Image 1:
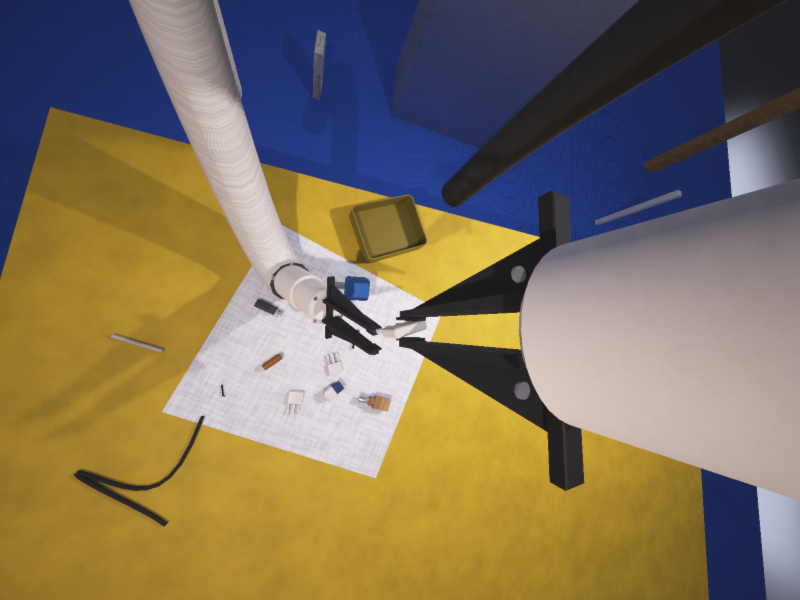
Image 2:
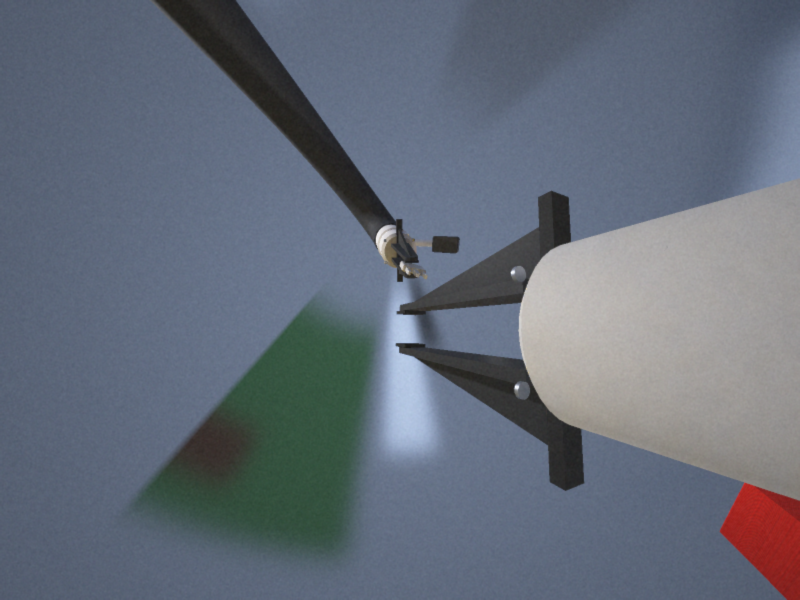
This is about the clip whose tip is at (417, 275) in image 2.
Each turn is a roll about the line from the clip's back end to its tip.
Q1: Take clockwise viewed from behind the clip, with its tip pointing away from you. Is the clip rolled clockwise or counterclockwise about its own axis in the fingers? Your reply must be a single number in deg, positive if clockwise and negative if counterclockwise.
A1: -17
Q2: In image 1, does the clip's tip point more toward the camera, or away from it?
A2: Away
